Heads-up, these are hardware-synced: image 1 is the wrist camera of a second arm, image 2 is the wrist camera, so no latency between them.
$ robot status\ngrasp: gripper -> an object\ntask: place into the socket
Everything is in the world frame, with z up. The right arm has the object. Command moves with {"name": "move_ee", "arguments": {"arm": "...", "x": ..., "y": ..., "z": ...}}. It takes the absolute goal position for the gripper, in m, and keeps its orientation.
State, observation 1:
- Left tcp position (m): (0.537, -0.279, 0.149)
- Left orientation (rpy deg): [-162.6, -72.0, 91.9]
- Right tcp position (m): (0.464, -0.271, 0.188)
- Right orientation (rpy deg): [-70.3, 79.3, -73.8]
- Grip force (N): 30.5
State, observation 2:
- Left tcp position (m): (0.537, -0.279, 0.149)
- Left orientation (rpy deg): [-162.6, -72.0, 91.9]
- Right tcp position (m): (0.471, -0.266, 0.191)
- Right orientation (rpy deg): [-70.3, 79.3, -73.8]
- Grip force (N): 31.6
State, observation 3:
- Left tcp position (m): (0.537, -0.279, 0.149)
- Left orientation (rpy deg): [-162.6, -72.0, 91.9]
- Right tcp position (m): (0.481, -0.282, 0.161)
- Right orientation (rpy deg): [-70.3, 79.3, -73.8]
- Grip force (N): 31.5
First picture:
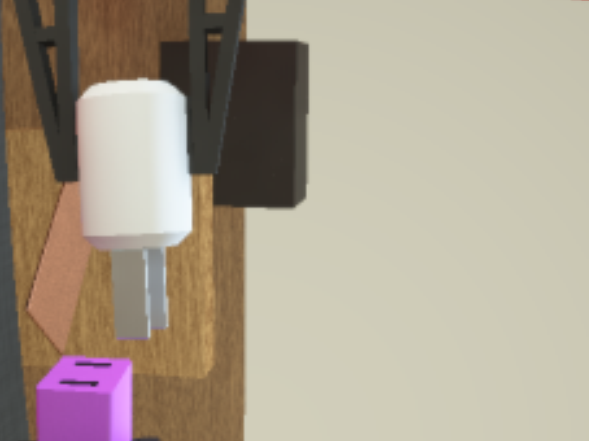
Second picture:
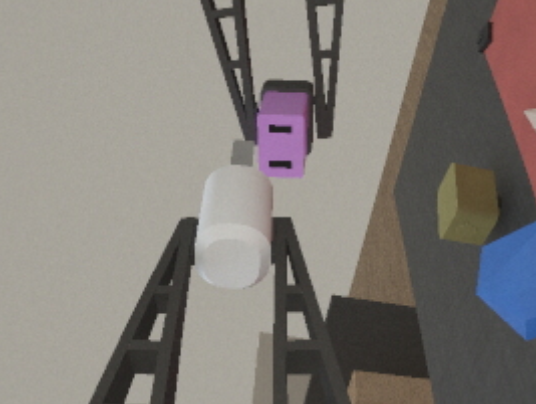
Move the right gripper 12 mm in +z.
{"name": "move_ee", "arguments": {"arm": "right", "x": 0.481, "y": -0.282, "z": 0.173}}
